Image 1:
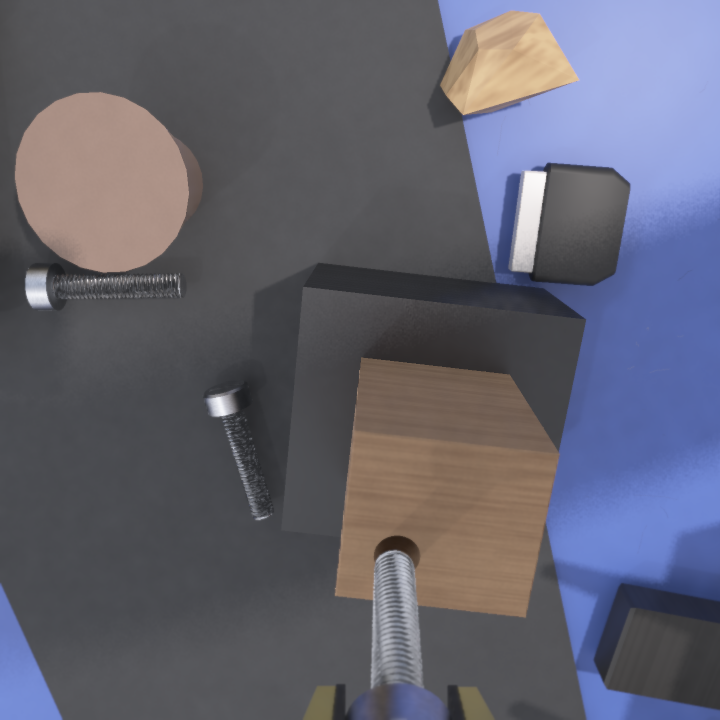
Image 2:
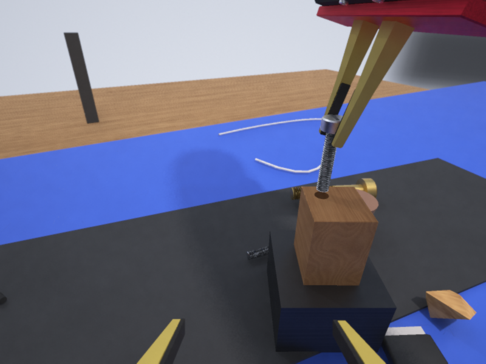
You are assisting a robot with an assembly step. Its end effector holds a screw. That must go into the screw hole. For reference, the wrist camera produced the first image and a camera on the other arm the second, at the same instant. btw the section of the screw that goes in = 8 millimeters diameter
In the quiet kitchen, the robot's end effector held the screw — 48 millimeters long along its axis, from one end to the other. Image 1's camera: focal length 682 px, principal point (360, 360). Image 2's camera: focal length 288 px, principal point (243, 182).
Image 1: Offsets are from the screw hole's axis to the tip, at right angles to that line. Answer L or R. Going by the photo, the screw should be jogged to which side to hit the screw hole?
R

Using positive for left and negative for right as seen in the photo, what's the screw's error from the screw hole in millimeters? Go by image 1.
+0.6 mm
